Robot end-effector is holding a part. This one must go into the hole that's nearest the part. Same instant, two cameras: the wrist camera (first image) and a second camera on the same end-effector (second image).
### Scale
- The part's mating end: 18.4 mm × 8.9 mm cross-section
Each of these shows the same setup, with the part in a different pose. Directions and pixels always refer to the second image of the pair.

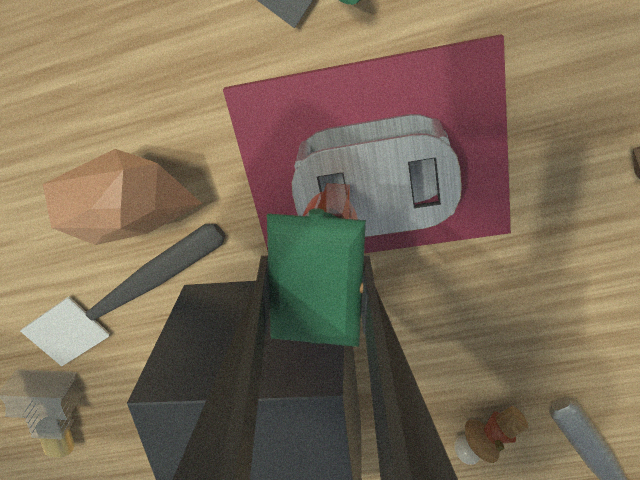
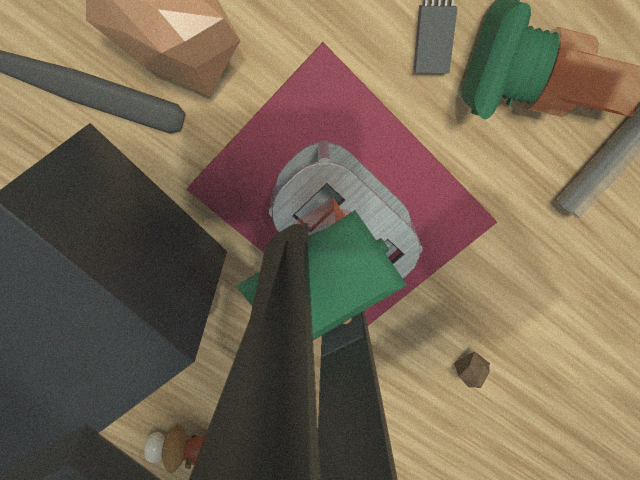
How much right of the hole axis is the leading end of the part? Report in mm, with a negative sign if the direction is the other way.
+0.3
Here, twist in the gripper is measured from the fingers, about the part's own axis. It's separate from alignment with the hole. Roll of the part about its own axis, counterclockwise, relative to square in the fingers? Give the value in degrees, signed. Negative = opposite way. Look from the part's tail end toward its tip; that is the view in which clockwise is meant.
0
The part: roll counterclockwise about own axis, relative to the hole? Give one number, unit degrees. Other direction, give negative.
-11
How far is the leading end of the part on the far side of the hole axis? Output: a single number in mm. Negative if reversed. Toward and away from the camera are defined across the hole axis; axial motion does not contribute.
+1.7
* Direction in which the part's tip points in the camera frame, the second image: [0.00, -0.36, 0.93]

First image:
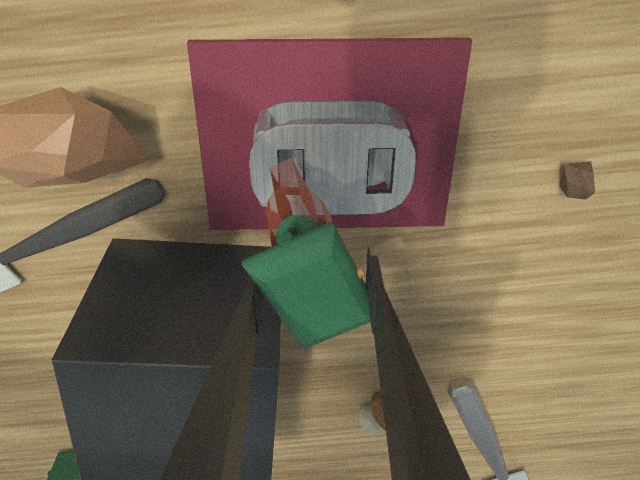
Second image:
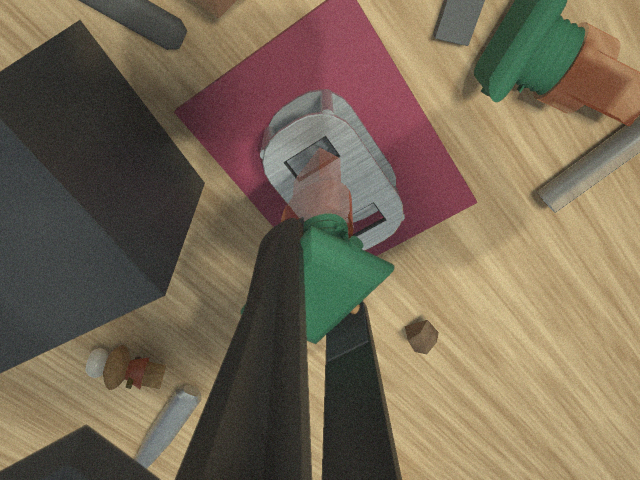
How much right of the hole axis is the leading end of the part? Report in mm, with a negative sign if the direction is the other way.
+1.8
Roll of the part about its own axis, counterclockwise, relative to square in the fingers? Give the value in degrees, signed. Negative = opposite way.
+23
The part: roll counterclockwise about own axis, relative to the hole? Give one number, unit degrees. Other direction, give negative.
+24
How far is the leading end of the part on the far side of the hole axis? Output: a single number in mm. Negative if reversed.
-1.4
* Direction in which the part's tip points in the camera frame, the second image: [0.01, -0.69, 0.73]

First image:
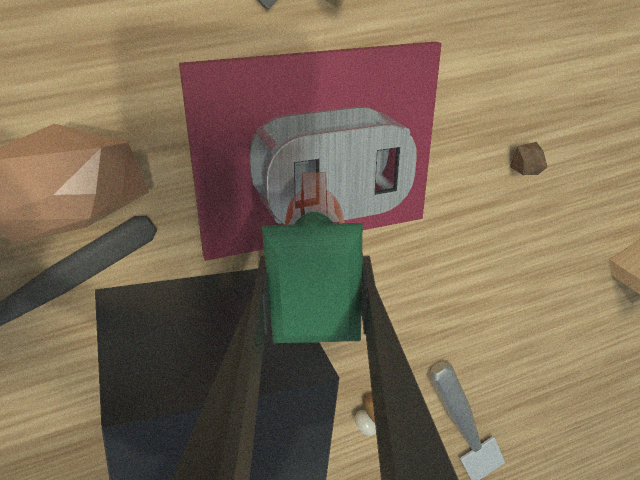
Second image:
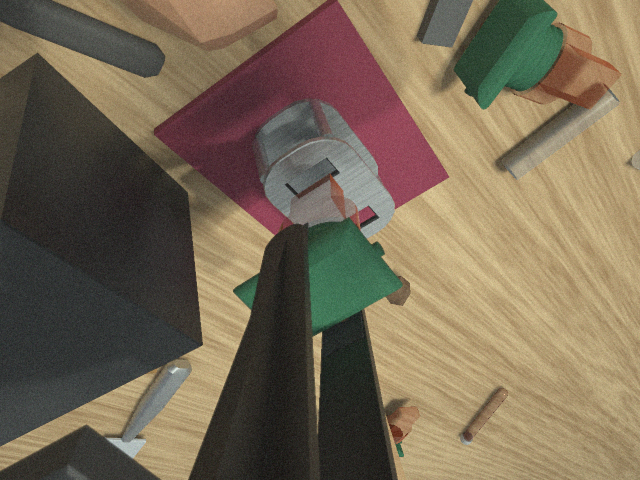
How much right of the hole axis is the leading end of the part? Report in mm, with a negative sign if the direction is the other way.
-0.1
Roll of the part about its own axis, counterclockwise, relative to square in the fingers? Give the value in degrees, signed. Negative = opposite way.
+2
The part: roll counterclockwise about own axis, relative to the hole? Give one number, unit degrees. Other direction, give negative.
+2
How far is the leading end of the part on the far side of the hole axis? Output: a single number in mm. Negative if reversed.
+0.1
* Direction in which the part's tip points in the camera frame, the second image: [0.00, -0.52, 0.85]

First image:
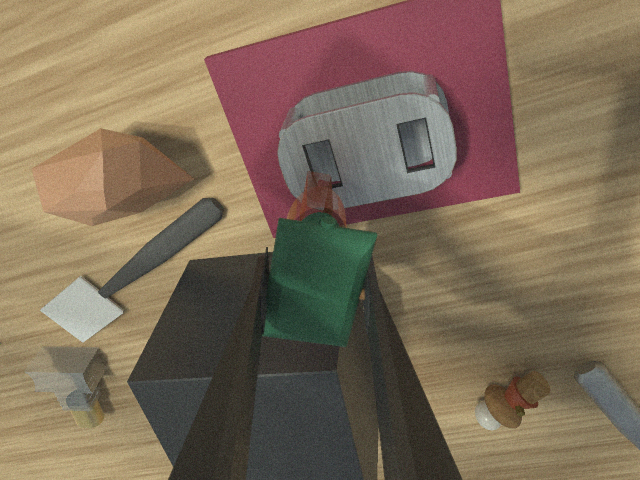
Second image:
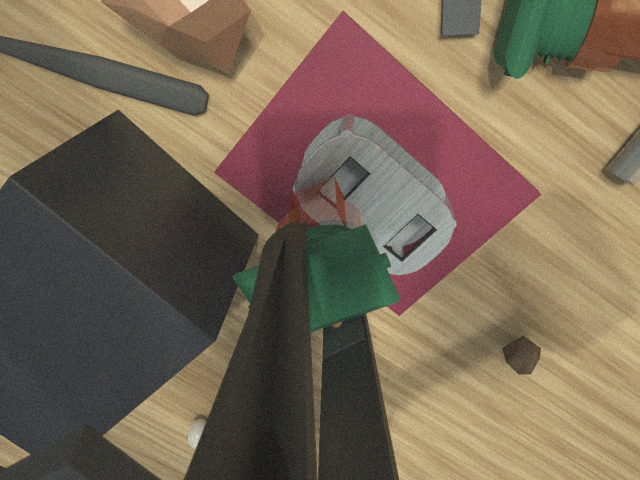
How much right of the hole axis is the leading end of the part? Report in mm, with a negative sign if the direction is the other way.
-9.1
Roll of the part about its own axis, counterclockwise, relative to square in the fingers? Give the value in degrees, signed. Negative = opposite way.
-10
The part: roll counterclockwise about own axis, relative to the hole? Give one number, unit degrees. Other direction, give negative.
-26
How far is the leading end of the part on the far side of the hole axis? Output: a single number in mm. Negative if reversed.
+4.9
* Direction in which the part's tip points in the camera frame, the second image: [0.00, -0.52, 0.85]
